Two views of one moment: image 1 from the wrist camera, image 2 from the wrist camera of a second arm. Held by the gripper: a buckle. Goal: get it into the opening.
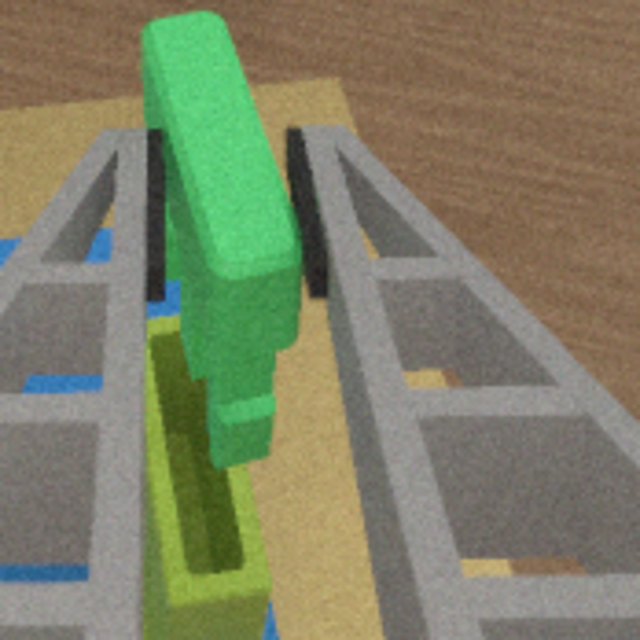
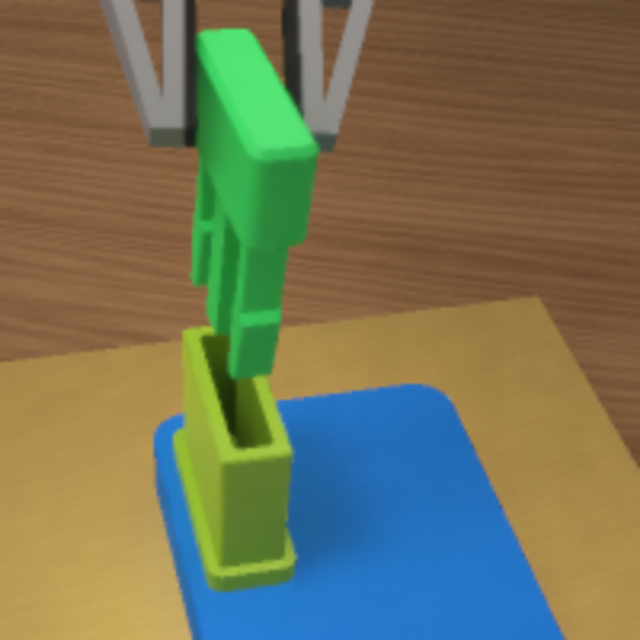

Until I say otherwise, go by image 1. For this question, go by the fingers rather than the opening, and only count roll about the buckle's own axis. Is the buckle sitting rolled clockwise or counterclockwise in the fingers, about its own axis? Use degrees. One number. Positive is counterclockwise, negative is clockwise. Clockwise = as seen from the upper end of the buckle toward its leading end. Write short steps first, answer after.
Across its leading end, its midline runs from (185, 359) to (238, 347)
Square in the fingers, that would run from (185, 353) to (239, 353)
So it's rolled about 12° counterclockwise
Answer: 12
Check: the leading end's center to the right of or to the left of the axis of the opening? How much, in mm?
right, 1.0 mm
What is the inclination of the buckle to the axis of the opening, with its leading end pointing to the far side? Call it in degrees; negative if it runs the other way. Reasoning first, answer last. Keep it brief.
Leading end at (212, 353)
30 mm back along its center line: (215, 184)
If it were straight, that would be at (232, 184)
The difference has a component of 2.3 px to the near side
At about 8.02 px/mm, that's 2.3 / 8.02 = 0.3 mm
Its upper end leans asin(0.3 / 30) = 1° that way, so its leading end points to the far side
Answer: 1
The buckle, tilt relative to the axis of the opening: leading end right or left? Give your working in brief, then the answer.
Leading end at (212, 353)
30 mm back along its center line: (215, 184)
If it were straight, that would be at (232, 184)
The difference has a component of 16.5 px left
At about 9.71 px/mm, that's 16.5 / 9.71 = 1.7 mm
Its upper end leans asin(1.7 / 30) = 3° that way, so its leading end points right
Answer: right
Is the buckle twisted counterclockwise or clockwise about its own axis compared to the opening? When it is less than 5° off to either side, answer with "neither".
neither
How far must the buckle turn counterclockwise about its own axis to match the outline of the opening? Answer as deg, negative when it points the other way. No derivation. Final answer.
-4
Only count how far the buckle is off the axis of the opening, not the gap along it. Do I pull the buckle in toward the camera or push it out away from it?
Pull it in toward the camera, 2.3 mm.
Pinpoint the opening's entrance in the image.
(193, 443)
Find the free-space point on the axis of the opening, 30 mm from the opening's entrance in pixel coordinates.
(210, 291)
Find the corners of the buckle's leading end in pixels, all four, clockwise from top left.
(161, 262), (210, 252), (271, 457), (214, 470)
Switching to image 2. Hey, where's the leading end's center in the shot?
(230, 323)
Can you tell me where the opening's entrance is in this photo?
(235, 387)
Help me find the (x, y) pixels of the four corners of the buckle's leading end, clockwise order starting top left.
(190, 276), (227, 272), (272, 374), (232, 379)
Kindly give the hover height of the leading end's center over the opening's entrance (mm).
15.0 mm
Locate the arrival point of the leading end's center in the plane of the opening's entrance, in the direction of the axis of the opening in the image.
(228, 396)
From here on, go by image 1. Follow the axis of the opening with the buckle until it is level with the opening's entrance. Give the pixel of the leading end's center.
(204, 425)
